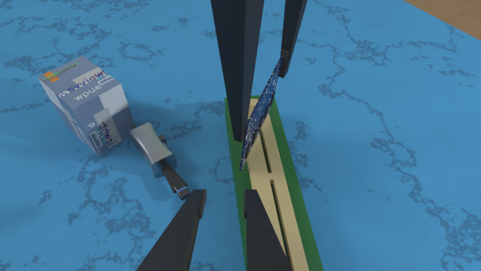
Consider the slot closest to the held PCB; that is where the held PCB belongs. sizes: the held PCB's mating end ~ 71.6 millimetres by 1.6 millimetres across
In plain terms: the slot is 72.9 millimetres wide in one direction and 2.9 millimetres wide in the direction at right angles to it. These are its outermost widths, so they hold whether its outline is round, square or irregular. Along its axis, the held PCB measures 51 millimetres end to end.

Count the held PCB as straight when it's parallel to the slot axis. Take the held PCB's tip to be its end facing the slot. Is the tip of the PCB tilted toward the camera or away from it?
away
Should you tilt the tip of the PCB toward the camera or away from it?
toward
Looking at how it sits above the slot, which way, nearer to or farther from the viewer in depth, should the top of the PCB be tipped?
Away from the viewer
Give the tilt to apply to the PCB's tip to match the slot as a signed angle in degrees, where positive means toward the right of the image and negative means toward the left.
+4°
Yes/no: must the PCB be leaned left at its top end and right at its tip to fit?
yes
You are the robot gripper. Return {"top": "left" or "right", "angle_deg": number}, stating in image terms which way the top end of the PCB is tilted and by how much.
{"top": "right", "angle_deg": 4}
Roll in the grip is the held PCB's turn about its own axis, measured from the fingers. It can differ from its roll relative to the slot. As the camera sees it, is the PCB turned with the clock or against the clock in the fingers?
against
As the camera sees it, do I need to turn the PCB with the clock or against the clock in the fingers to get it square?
with
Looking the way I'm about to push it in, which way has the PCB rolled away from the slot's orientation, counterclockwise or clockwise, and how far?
Clockwise, 28°.
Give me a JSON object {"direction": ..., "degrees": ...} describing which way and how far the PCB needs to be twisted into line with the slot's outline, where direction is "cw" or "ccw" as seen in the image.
{"direction": "ccw", "degrees": 28}
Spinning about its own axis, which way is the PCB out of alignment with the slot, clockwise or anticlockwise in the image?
It's out clockwise.
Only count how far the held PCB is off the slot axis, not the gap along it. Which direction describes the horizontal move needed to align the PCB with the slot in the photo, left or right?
Right
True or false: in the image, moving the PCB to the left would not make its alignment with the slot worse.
False
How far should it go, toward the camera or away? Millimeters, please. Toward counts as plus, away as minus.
-1.7 mm
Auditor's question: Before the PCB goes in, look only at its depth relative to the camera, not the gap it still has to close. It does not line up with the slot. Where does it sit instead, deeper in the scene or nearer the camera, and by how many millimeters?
Nearer the camera, 1.7 mm
